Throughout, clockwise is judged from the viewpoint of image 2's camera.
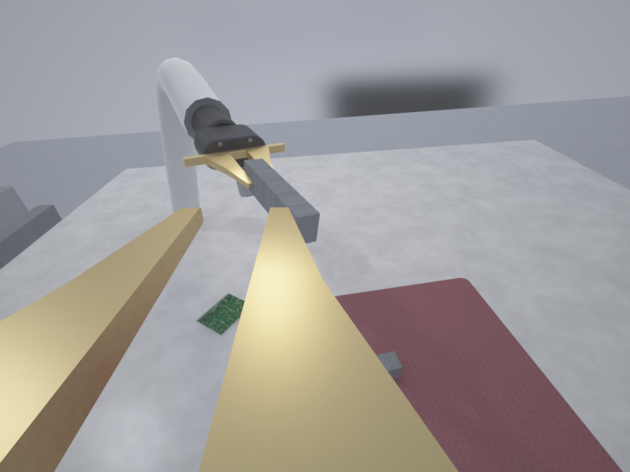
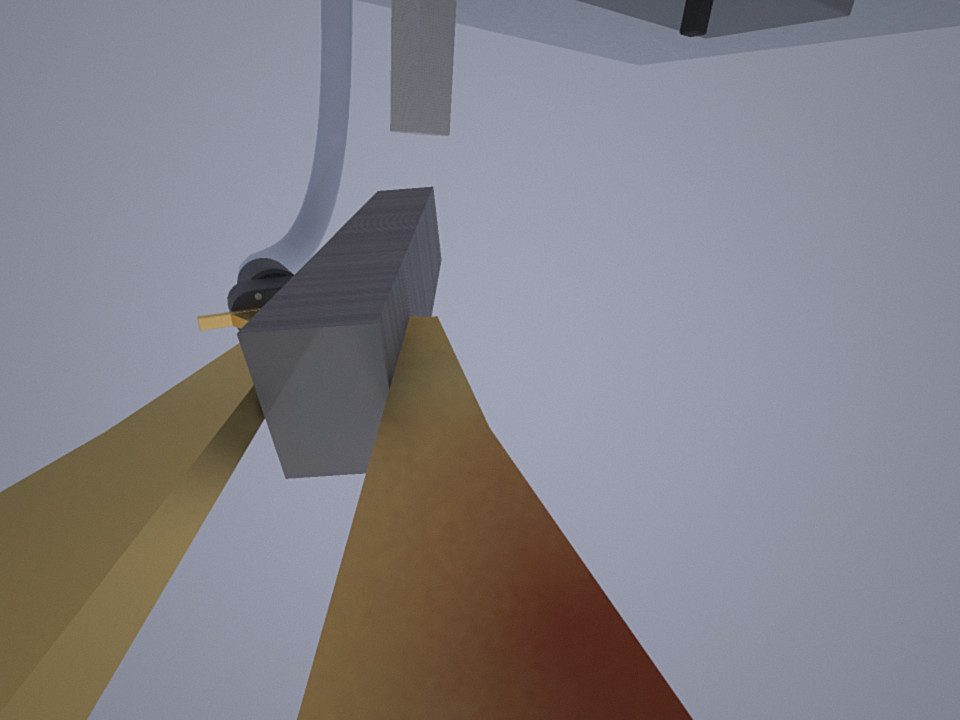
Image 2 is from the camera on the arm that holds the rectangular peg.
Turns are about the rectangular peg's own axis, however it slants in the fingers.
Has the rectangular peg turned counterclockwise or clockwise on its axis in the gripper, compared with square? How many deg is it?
4° counterclockwise
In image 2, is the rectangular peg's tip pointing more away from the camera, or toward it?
away
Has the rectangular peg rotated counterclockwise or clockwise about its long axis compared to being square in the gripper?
counterclockwise
